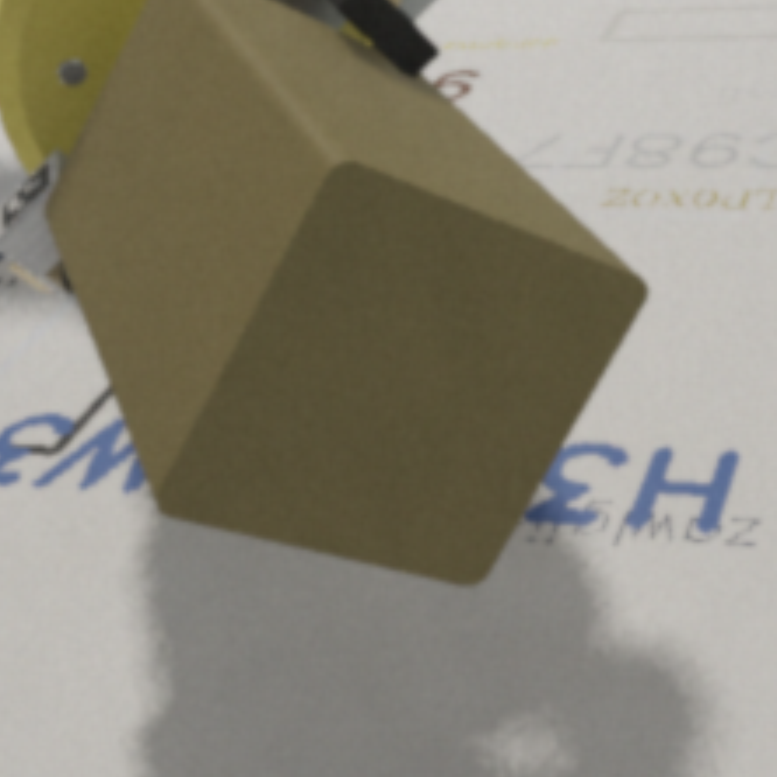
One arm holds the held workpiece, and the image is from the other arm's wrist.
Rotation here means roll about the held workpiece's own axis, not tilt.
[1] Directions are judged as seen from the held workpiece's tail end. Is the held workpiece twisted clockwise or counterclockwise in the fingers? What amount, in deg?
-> Clockwise, 17°
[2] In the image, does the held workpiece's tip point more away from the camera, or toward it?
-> Toward
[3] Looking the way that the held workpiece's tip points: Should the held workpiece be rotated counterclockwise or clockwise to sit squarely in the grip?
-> Counterclockwise
